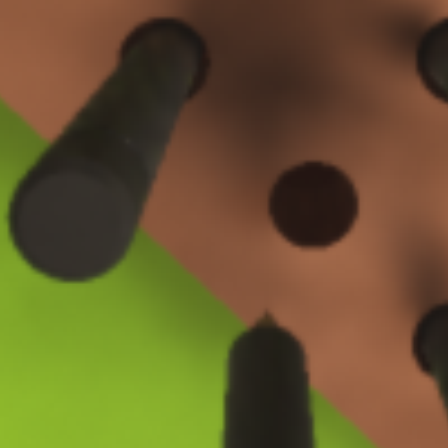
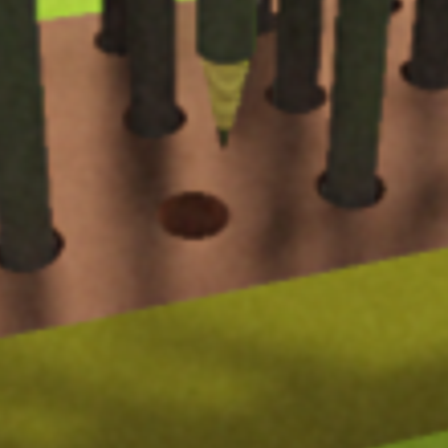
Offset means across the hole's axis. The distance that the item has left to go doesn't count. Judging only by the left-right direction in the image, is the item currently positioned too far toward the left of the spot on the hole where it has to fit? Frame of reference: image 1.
Yes
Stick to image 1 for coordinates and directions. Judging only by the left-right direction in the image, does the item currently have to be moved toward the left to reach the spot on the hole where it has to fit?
No
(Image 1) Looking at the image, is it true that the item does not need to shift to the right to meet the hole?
No
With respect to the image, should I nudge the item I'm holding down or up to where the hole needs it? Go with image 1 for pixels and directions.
up
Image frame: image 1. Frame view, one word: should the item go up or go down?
up
